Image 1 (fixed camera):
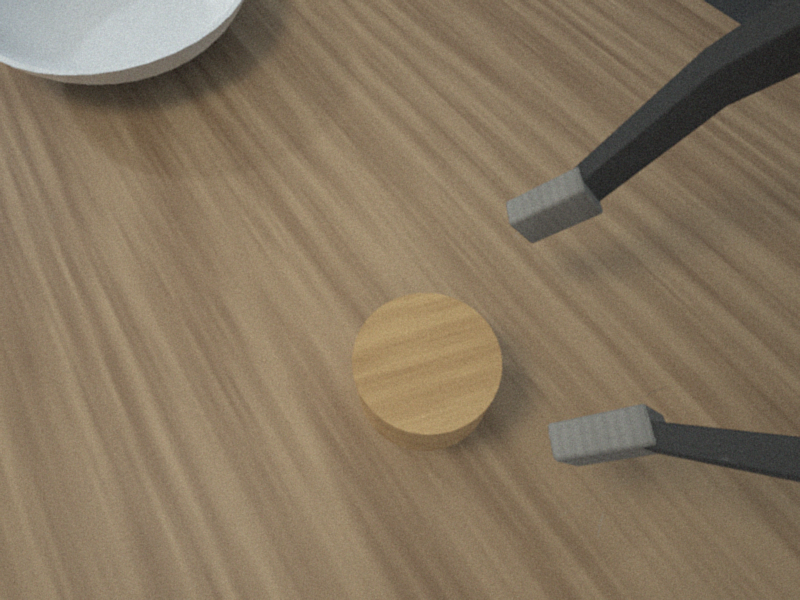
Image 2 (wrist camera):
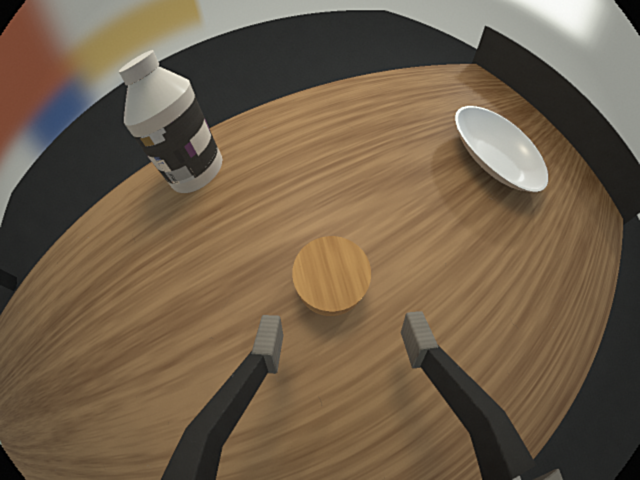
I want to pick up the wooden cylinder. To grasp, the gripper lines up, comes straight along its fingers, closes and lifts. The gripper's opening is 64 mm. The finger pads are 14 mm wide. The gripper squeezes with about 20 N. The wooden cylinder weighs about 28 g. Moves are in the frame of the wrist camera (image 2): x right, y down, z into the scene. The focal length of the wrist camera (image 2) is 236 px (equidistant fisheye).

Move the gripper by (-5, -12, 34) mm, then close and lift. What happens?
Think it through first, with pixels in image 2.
Open fingertips: (282, 291) and (380, 290)
Their height above the table: 13 mm
Way in: clear.
The fingers overlap it by 19 mm from their tips.
Width at the pads: 46 mm
Once gripped, the pads press on it about 10° from head-on.
Weight: about 28 g
Center of mass: (331, 277)
The pads can hold that.
Answer: It's held firmly, and lifts cleanly.
